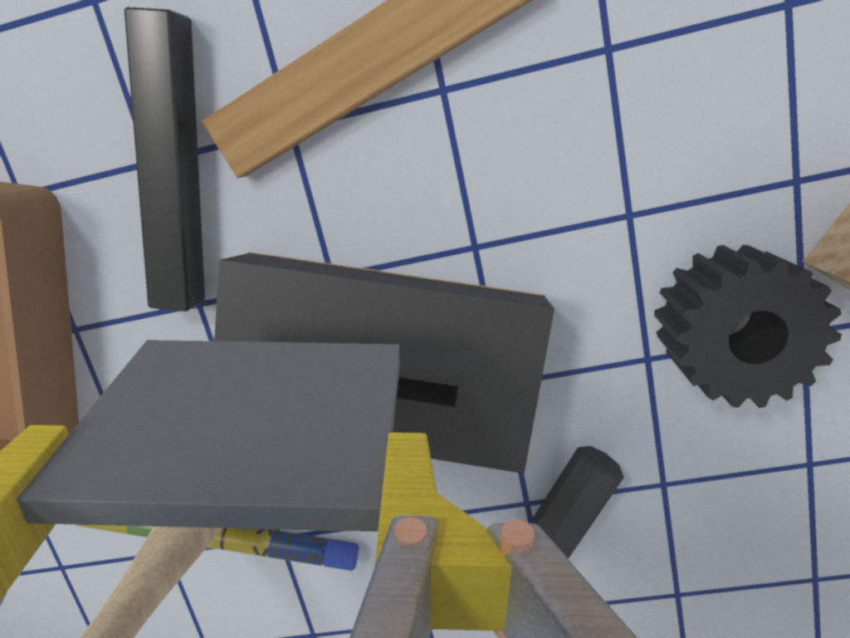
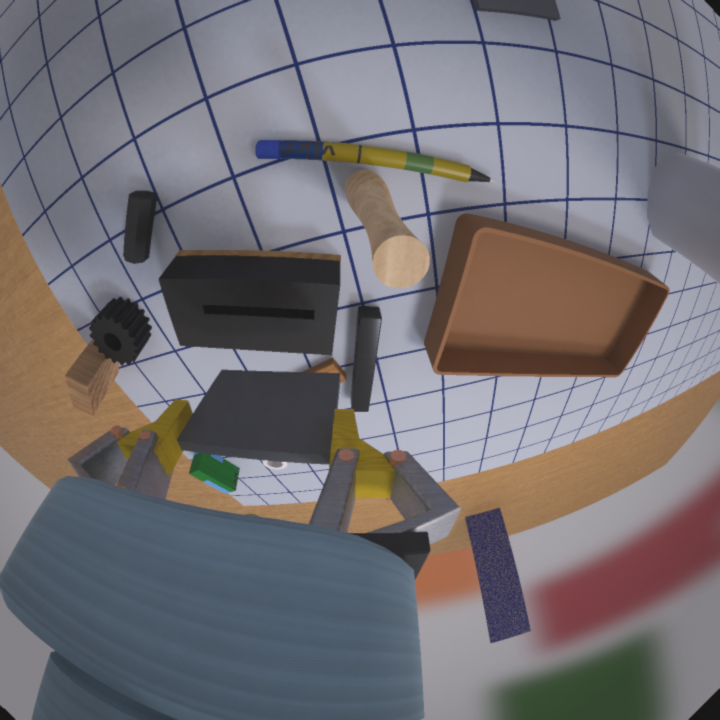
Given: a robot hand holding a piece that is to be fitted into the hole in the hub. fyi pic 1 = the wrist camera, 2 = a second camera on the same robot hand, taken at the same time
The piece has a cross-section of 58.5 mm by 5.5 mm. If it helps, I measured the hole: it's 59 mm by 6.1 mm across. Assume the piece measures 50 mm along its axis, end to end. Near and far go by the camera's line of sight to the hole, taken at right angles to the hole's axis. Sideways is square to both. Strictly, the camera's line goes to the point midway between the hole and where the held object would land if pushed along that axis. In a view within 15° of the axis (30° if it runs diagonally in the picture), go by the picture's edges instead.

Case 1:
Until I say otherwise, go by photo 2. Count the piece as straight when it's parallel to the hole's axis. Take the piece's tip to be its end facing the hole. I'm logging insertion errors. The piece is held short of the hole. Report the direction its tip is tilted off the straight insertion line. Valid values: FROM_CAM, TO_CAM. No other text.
FROM_CAM
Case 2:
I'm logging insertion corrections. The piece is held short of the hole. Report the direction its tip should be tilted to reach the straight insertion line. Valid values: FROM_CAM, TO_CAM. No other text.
TO_CAM
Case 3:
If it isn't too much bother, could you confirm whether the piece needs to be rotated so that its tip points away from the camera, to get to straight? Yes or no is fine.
No
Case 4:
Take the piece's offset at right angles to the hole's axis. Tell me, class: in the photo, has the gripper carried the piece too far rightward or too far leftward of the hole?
It has carried it too far rightward.
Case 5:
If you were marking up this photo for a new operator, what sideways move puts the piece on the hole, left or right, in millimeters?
Left, 17.5 mm
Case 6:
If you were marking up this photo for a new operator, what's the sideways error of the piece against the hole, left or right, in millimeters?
Right, 17.5 mm
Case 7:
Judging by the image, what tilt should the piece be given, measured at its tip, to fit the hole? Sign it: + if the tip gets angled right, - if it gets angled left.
-9°
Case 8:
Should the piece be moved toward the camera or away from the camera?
toward the camera
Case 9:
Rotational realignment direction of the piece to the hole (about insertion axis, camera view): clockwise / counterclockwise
clockwise
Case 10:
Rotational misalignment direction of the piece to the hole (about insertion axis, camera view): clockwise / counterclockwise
counterclockwise
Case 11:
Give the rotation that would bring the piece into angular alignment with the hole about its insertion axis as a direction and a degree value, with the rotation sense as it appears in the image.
clockwise 6 deg
